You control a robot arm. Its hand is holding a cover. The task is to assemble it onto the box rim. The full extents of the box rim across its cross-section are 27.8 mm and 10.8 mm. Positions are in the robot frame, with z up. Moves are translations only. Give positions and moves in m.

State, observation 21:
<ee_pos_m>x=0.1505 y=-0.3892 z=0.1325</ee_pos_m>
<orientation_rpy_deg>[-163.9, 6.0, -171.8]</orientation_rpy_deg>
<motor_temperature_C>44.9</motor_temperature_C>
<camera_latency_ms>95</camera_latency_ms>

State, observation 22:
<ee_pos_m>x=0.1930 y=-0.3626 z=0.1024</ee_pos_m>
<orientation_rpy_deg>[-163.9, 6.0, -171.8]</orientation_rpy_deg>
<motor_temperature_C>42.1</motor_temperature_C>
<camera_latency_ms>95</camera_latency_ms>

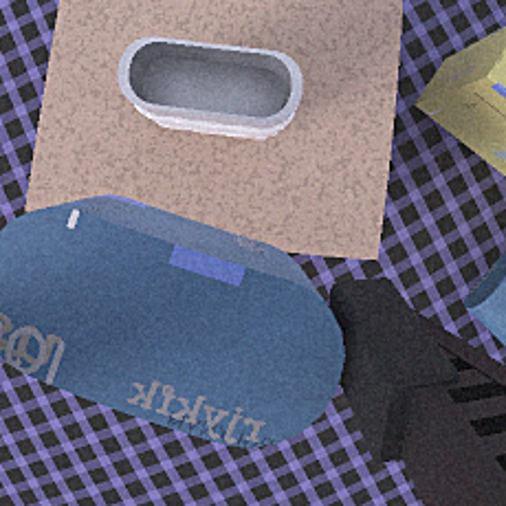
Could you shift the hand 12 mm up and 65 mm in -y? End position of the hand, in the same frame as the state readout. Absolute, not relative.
x=0.1930 y=-0.4276 z=0.1144
